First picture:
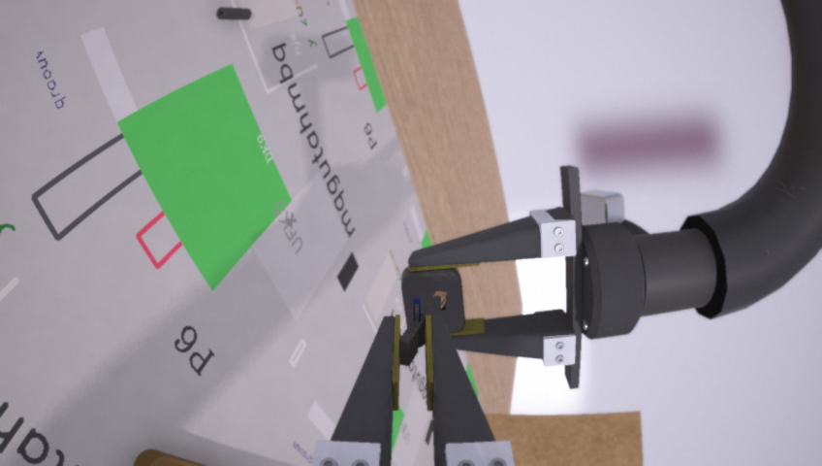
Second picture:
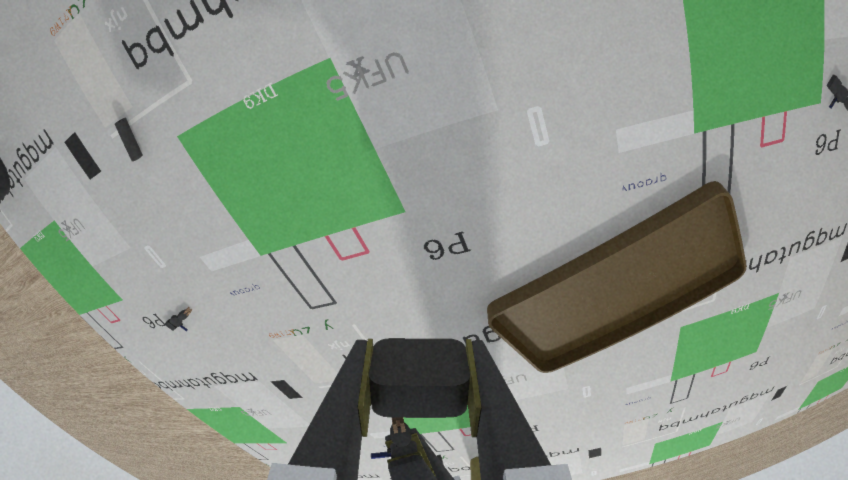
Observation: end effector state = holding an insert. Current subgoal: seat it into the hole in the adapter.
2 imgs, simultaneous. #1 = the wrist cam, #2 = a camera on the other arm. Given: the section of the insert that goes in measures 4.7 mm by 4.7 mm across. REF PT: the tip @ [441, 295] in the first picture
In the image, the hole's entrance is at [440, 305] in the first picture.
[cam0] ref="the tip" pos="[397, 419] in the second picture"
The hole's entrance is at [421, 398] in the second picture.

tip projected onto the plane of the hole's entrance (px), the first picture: [440, 288]
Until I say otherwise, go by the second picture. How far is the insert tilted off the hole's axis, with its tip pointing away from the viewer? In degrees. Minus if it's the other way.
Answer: -20
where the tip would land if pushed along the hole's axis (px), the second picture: [396, 399]
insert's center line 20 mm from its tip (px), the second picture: [401, 439]
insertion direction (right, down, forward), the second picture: [0.01, -0.95, -0.32]
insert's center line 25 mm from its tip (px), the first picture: [425, 320]
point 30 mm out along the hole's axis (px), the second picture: [421, 450]
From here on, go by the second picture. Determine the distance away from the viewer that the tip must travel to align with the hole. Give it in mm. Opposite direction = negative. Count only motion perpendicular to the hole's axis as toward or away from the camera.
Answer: 0.3
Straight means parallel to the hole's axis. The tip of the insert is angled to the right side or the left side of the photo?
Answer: It is angled to the left side.
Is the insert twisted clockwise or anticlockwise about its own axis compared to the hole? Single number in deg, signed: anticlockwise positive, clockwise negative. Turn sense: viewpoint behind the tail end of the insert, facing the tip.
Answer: -8
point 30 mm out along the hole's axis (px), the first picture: [445, 331]
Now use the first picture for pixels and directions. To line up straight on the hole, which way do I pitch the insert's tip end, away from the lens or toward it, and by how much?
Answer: Away from the lens, 2°
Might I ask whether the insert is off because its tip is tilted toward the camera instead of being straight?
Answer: Yes
